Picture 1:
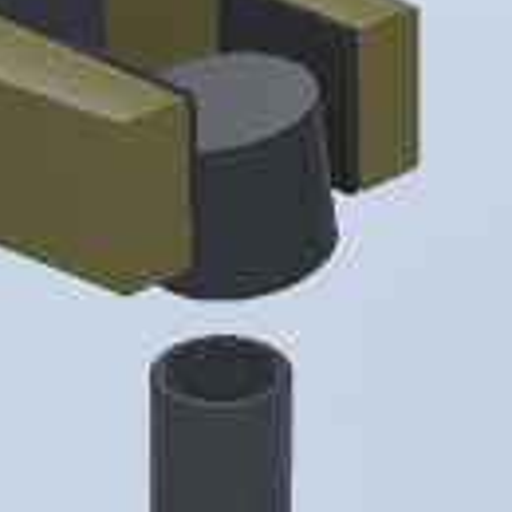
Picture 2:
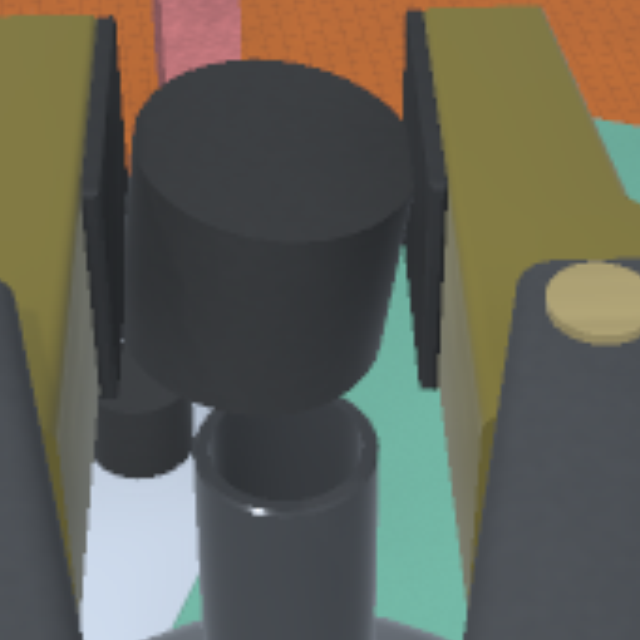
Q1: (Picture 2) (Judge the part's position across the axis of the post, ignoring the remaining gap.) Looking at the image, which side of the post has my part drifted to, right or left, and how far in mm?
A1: Left, 2 mm
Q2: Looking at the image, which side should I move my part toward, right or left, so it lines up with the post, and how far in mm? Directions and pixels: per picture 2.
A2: Right, 2 mm
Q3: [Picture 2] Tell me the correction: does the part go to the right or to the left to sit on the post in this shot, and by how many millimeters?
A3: To the right, 2 millimeters
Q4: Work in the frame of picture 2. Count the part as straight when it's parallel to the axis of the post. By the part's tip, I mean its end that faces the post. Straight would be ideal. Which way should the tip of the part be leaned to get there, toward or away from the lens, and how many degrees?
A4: Toward the lens, 3.5°
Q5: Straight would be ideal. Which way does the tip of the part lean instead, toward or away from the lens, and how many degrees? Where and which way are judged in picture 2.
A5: Away from the lens, 3.5°
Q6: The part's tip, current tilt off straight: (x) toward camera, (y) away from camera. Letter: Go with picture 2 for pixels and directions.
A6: y
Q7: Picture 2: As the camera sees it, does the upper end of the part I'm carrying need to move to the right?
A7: No
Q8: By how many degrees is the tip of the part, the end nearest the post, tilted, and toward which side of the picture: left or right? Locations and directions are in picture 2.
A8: 7.5° to the left
